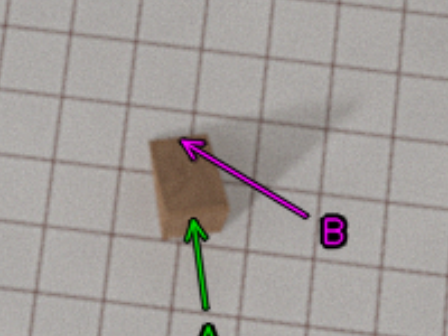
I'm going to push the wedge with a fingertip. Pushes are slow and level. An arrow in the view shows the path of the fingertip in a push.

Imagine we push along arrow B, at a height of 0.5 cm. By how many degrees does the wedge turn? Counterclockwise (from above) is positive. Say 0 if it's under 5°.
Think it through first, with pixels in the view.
The push goes from [306, 215] to [183, 141].
In the view, it goes mostly left.
The center of mass is at [188, 193]. Projected to the push's height, it's at [187, 198].
The push's line passes above the center of mass.
Pushing left, above the center of mass, turns it counterclockwise.
Answer: 40
